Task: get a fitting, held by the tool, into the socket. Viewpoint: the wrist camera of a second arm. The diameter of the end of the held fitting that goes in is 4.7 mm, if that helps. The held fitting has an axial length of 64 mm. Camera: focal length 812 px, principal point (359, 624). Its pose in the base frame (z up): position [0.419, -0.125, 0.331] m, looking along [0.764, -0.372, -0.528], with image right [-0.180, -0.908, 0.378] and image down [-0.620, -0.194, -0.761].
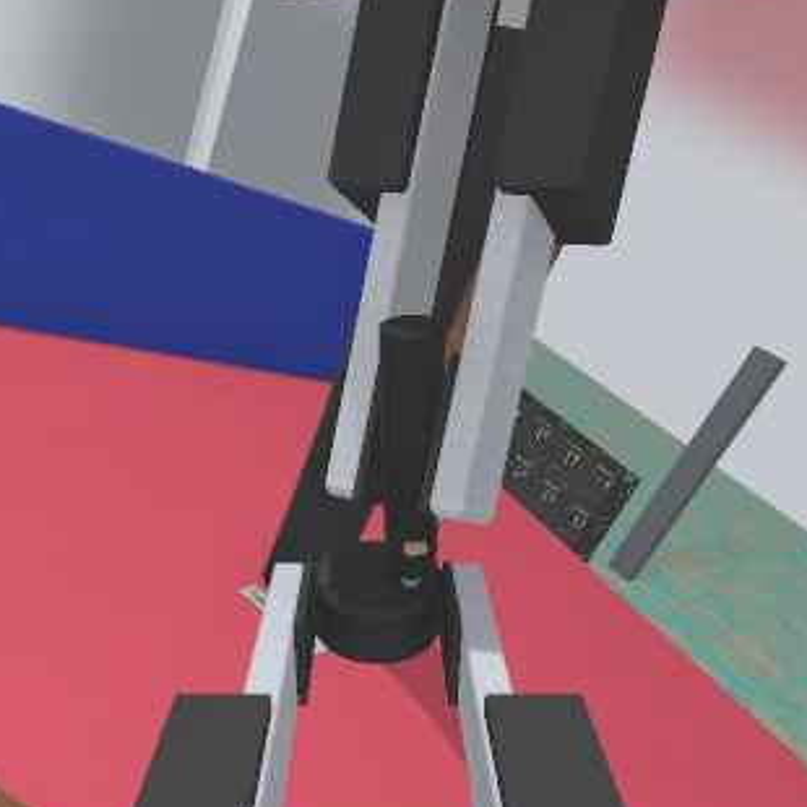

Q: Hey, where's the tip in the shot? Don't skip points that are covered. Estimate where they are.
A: (410, 582)
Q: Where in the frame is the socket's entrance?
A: (395, 574)
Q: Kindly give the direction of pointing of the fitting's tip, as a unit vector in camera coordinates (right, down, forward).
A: [0.03, 0.78, 0.63]
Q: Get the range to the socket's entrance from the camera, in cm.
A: 20.6 cm
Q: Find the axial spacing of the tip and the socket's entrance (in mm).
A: 0 mm
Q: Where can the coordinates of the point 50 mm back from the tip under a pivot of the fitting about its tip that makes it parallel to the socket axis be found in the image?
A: (420, 390)
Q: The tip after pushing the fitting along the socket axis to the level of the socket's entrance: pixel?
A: (410, 583)
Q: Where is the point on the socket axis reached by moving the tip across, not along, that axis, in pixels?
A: (395, 573)
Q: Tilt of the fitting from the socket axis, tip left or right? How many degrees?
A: right, 2°
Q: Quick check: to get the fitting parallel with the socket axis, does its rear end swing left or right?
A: right
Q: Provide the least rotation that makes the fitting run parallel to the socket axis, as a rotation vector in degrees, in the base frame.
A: [2, 0, 0]
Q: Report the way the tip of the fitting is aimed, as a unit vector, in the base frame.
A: [-0.01, -0.42, -0.91]
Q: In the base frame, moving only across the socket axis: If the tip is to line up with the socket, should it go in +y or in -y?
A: +y
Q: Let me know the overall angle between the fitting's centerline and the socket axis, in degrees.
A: 2°
